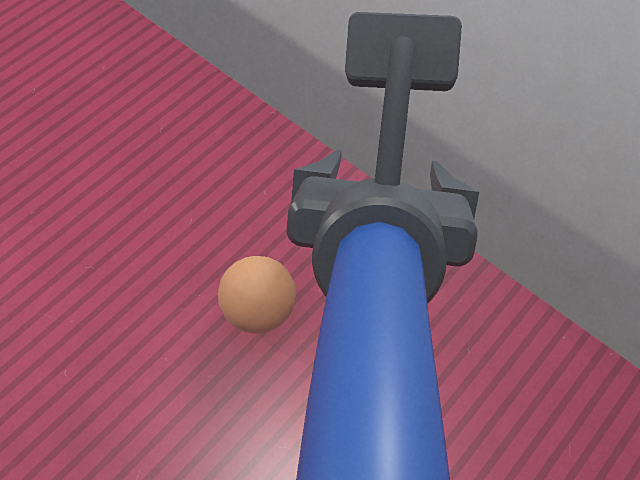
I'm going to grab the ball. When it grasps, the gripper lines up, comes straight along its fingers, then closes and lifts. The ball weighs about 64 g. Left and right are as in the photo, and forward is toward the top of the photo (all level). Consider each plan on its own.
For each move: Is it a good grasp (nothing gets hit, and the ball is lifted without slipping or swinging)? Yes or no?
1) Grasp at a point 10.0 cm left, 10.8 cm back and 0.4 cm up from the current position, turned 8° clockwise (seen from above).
No
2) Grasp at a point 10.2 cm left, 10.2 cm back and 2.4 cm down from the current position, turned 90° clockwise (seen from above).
Yes
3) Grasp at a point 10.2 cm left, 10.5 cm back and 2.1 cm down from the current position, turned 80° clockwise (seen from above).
Yes
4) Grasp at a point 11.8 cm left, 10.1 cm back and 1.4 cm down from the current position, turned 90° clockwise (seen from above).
No
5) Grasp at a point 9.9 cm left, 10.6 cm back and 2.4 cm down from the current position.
Yes
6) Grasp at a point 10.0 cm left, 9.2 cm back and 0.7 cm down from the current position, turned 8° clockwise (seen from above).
No
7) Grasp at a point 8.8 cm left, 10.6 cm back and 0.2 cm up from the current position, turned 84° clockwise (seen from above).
No
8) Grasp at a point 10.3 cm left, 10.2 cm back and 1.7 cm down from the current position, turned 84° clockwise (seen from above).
Yes
